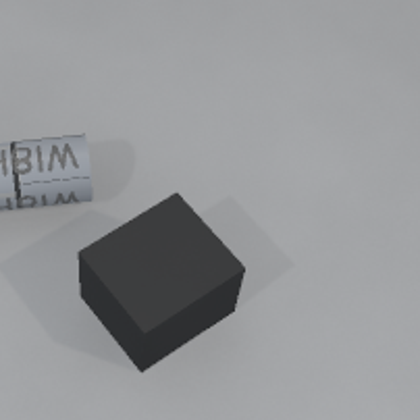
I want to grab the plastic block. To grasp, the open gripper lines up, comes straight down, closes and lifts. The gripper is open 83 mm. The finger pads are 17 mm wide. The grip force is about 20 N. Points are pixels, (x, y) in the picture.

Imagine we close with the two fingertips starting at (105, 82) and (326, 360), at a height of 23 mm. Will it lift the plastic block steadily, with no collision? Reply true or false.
false
